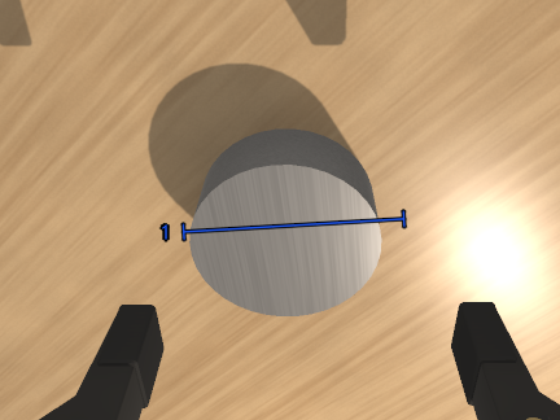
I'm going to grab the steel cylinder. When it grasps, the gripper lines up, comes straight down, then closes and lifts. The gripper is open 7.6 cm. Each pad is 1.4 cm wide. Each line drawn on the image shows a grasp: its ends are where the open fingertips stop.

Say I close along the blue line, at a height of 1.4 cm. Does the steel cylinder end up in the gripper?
Yes
